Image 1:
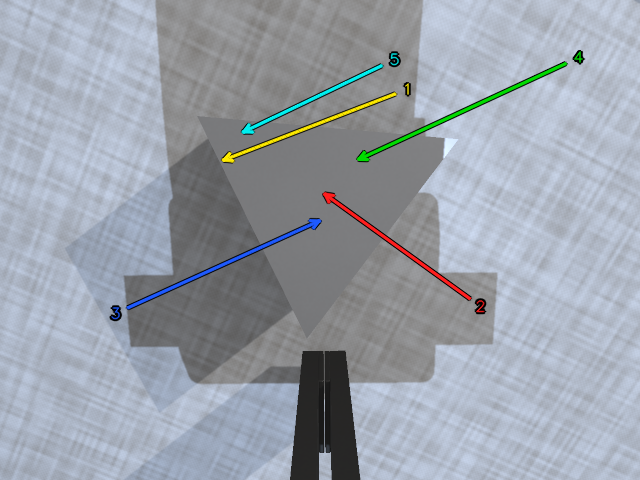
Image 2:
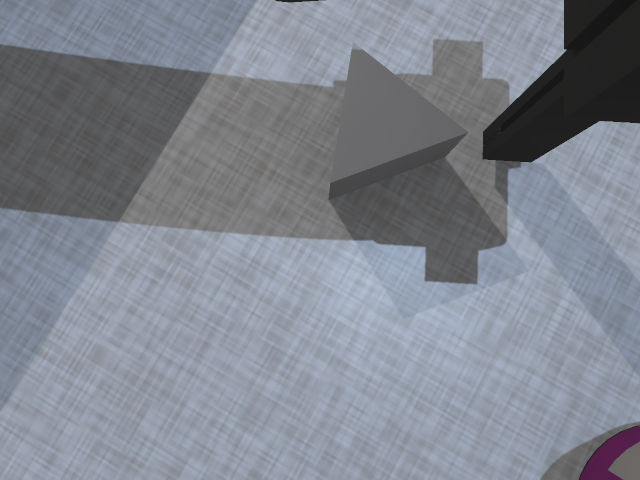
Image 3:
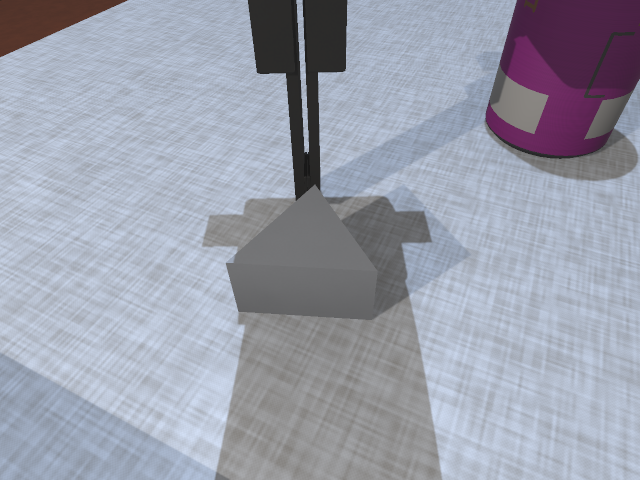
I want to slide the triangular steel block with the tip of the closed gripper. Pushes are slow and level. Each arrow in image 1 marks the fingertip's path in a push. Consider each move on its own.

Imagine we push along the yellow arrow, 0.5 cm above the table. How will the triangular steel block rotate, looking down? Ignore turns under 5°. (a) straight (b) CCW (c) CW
b

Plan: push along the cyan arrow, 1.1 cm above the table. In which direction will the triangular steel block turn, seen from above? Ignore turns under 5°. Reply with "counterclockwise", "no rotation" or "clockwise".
counterclockwise

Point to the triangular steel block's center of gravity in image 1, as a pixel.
[320, 195]
